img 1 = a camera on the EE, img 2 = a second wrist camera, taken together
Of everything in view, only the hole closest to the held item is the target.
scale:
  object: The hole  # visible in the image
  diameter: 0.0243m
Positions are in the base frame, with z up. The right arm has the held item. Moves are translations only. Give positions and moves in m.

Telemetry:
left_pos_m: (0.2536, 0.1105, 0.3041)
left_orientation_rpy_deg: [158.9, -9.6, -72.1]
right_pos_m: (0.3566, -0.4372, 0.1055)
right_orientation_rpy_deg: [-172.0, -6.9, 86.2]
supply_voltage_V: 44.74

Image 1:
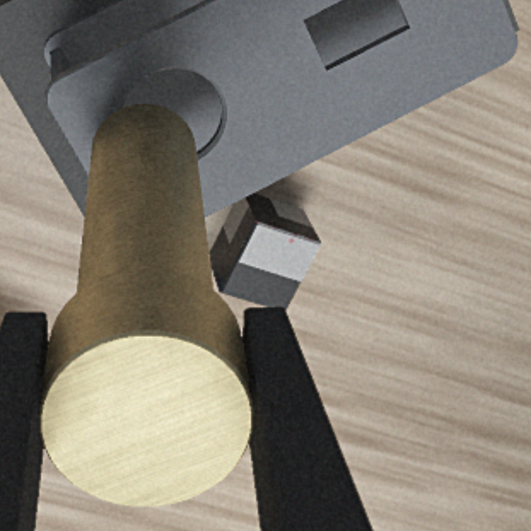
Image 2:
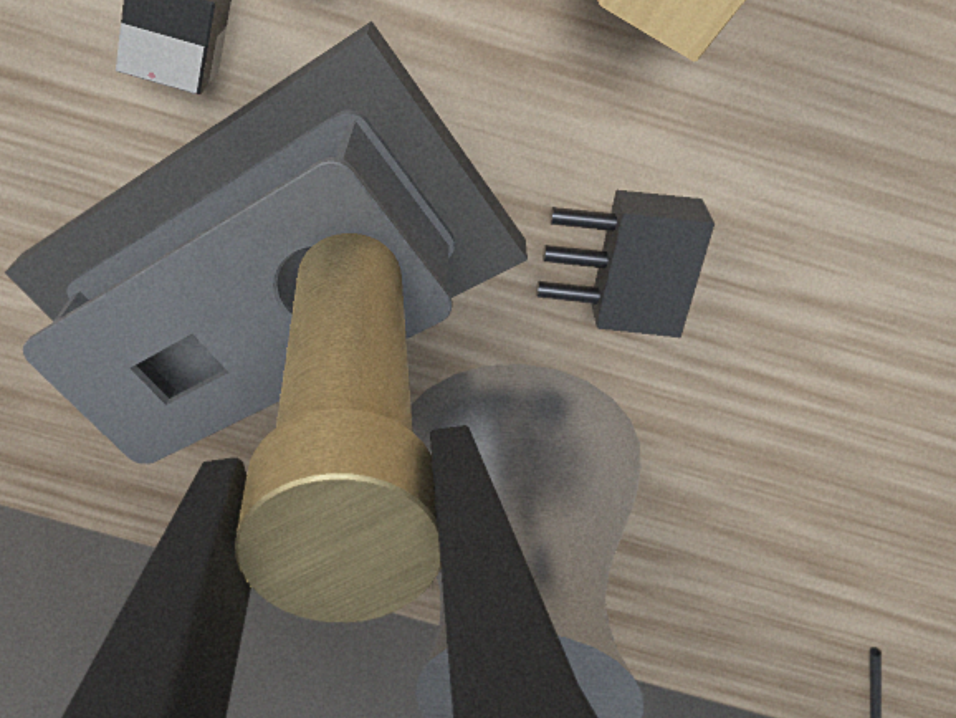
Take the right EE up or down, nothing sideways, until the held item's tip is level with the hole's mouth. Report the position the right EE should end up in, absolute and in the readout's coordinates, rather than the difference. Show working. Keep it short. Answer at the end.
Now at (0.3566, -0.4372, 0.1055)
Move by (0.0000, 0.0000, -0.0024)
x: 0.3566 + 0.0000 = 0.3566
y: -0.4372 + 0.0000 = -0.4372
z: 0.1055 - 0.0024 = 0.1031
=> (0.3566, -0.4372, 0.1031)

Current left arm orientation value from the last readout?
[158.9, -9.6, -72.1]

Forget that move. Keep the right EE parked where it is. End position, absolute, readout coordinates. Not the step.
(0.3566, -0.4372, 0.1055)
